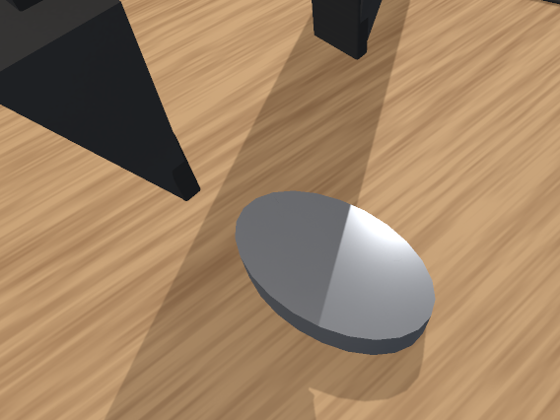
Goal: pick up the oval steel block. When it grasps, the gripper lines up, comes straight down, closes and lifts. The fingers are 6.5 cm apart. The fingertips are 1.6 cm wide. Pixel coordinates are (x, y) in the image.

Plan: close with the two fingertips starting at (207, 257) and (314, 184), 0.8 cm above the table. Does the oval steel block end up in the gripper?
No.
